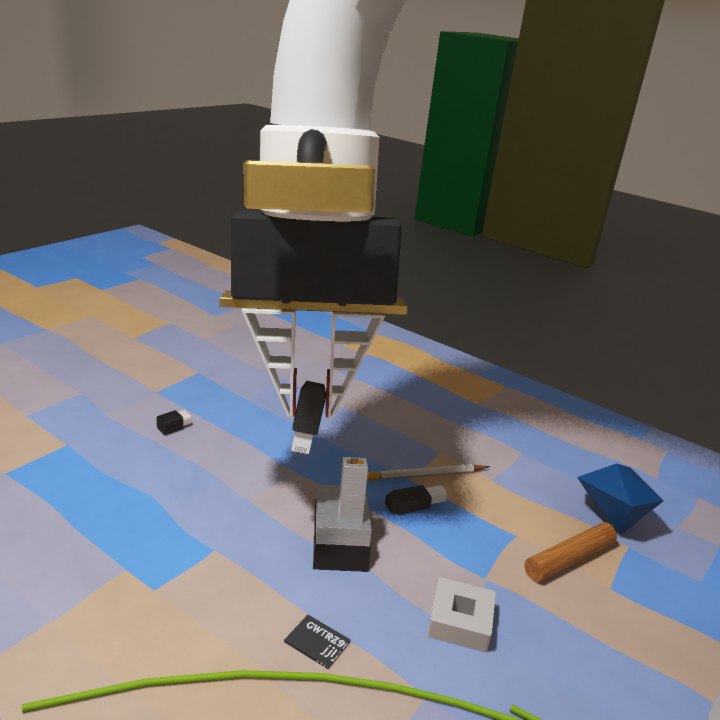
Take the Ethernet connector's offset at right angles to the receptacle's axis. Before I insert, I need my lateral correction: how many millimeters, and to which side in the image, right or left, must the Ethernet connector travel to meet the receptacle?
37.3 mm, right
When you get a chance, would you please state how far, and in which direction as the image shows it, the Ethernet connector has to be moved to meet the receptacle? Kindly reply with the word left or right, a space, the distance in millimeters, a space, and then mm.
right 37.3 mm
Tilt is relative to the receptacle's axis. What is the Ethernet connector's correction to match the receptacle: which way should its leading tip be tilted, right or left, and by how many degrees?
Right, 8 degrees
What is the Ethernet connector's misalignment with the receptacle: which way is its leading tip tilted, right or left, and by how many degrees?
Left, 8 degrees
